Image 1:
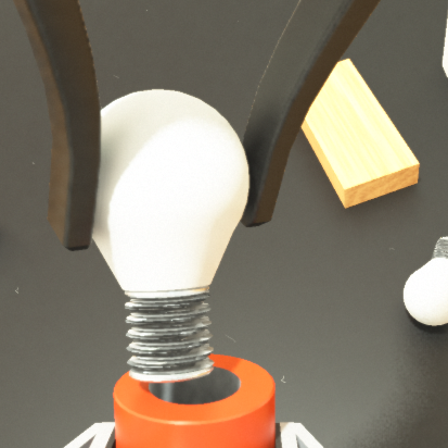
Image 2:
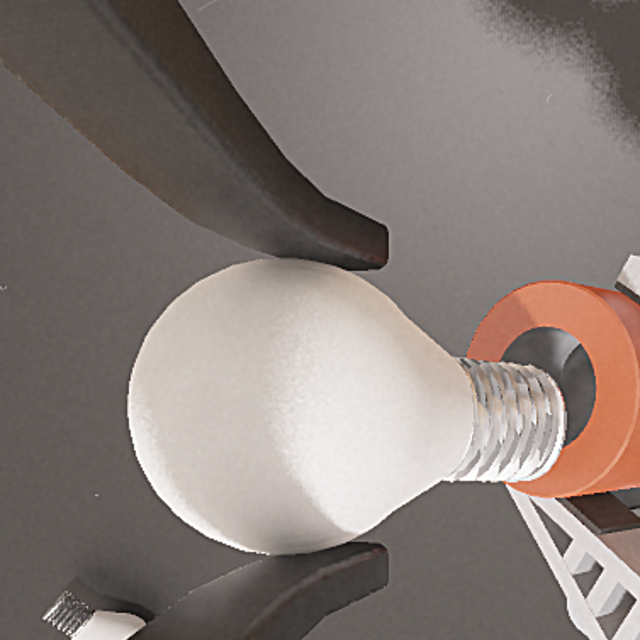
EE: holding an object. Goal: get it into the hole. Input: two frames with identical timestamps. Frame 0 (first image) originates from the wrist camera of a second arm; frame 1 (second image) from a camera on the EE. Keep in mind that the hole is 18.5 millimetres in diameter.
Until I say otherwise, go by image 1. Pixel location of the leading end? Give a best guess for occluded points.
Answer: [171, 373]

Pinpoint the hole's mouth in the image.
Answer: [195, 383]

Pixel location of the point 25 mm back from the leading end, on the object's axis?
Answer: [164, 244]

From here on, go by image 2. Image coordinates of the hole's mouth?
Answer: [543, 389]

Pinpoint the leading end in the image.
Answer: [528, 424]

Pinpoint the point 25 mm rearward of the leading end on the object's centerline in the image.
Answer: [380, 413]

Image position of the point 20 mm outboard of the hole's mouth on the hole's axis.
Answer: [452, 386]

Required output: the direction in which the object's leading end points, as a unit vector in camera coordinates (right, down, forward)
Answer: [0.73, 0.07, 0.68]

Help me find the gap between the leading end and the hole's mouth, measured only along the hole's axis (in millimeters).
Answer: 4

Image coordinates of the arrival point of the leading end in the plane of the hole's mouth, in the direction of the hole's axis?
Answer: [542, 423]

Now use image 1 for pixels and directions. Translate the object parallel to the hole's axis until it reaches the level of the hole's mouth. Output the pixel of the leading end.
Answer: [172, 389]

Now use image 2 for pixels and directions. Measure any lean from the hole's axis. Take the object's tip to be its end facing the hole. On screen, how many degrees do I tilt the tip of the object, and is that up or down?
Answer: 4°, up

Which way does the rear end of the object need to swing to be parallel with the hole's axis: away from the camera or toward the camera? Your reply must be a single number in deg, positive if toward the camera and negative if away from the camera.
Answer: 11

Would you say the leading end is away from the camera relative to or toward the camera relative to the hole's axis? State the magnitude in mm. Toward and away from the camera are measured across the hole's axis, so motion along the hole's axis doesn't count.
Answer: 0 mm

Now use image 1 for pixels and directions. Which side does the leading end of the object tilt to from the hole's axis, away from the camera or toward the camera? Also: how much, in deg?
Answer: 11° toward

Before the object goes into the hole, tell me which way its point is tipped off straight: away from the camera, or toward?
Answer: Toward
